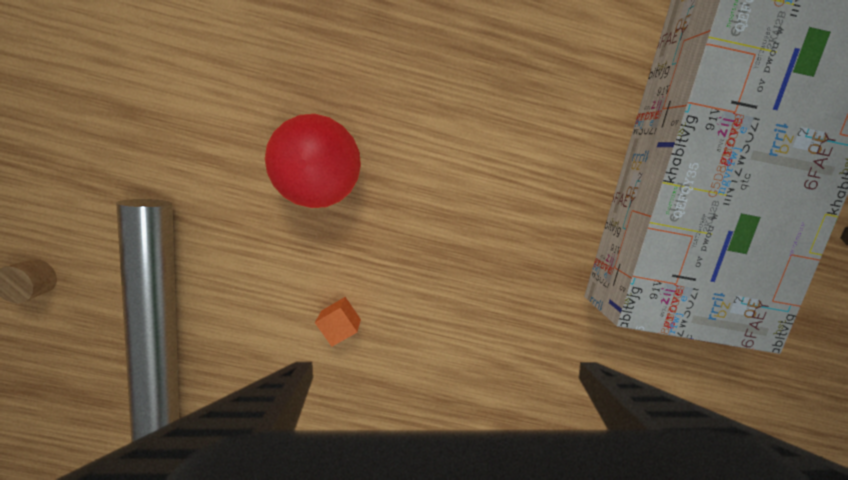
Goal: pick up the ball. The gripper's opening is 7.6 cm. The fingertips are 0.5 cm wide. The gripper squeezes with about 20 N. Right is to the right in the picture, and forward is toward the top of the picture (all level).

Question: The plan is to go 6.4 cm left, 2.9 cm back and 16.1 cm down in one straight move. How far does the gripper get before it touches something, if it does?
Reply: All the way
